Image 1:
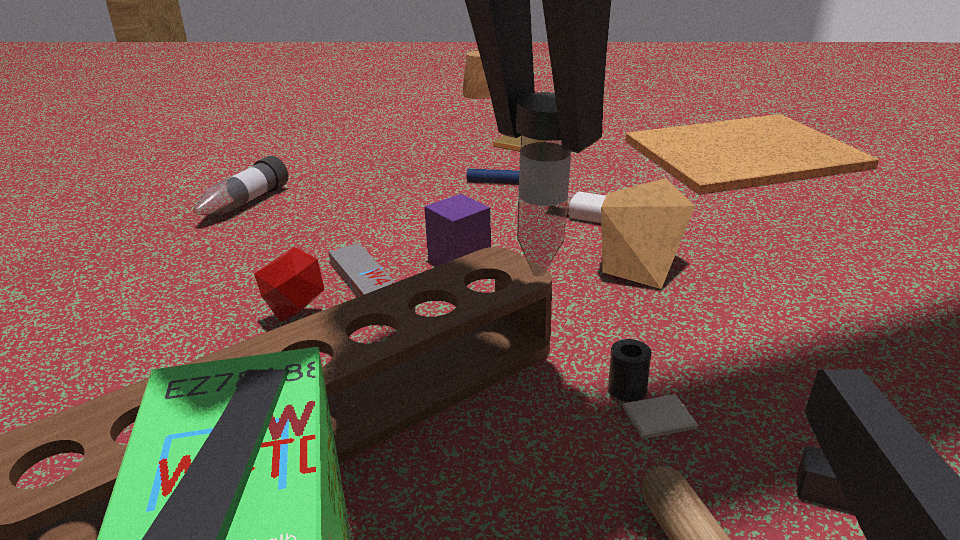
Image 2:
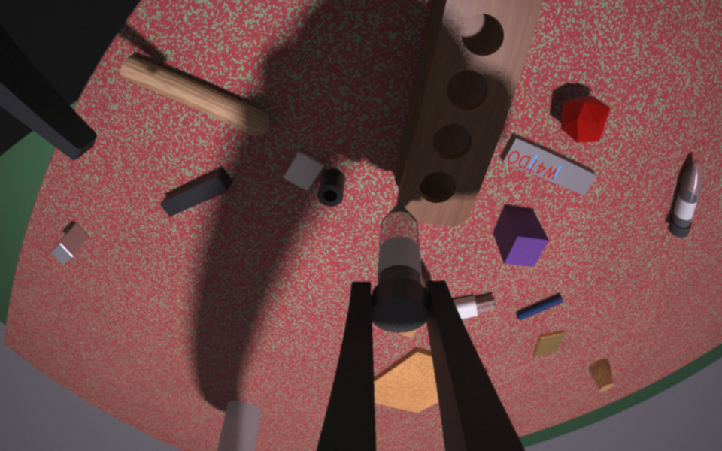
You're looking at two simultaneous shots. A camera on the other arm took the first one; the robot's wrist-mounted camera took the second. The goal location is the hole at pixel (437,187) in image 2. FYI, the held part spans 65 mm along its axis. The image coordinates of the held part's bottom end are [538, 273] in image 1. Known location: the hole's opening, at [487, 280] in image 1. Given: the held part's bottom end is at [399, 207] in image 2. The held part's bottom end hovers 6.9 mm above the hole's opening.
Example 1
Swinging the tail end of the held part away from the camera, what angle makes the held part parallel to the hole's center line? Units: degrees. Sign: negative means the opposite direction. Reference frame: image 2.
1
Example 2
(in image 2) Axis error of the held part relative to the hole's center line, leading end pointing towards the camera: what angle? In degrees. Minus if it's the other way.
-1
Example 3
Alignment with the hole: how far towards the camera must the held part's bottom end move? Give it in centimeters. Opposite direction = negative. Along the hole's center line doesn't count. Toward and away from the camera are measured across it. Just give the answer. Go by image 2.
0.26
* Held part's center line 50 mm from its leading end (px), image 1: [546, 145]
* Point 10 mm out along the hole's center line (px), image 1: [487, 257]
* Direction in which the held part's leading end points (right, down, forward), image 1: [-0.01, 0.85, 0.52]
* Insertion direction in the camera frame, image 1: [0.03, 0.87, 0.50]
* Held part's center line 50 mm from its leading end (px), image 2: [399, 285]
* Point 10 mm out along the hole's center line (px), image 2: [441, 199]
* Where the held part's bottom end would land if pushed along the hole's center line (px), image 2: [398, 199]
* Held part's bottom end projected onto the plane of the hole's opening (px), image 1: [538, 289]
